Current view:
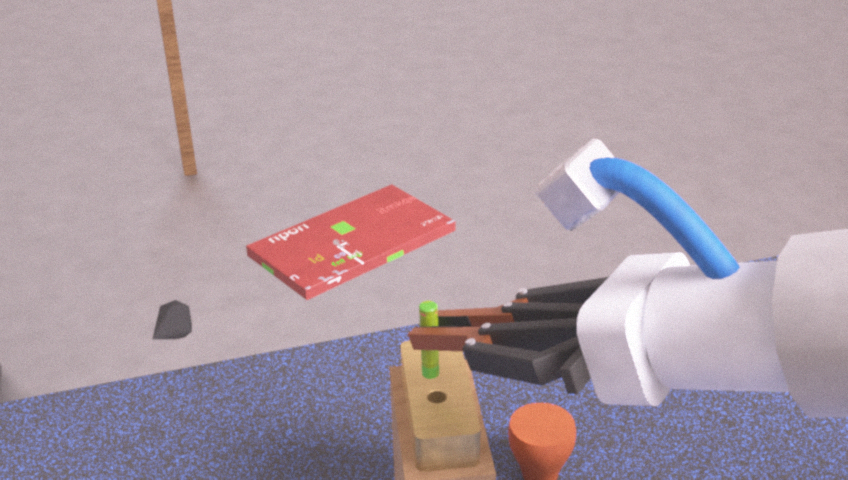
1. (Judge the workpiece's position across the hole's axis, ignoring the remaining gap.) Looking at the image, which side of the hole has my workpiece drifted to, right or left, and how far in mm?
Left, 3.3 mm

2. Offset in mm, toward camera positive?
-4.4 mm
